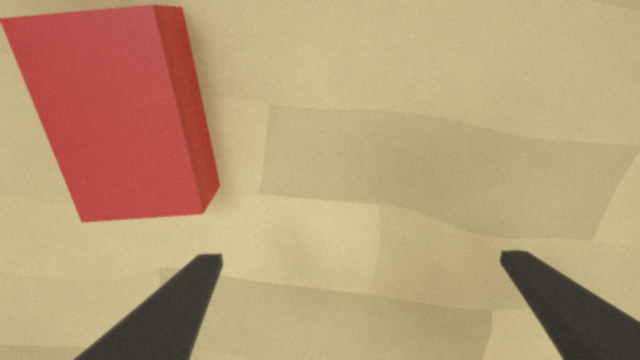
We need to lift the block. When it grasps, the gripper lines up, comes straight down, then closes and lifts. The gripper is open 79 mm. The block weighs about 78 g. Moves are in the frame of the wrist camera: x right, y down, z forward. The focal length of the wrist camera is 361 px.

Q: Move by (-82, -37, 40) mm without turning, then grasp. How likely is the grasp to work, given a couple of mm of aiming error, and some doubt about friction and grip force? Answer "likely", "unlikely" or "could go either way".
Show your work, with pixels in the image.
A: Open fingertips: (43, 142) and (241, 140)
Their height above the table: 8 mm
Way in: clear.
The fingers overlap it by 18 mm from their tips.
Width at the pads: 47 mm
Once gripped, the pads press on it head-on.
Weight: about 78 g
Center of mass: (130, 117), 11 mm horizontally from the middle of where it's gripped
The pads can hold that.
Answer: likely

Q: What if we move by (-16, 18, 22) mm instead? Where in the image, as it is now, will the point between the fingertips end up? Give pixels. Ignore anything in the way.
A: (308, 294)
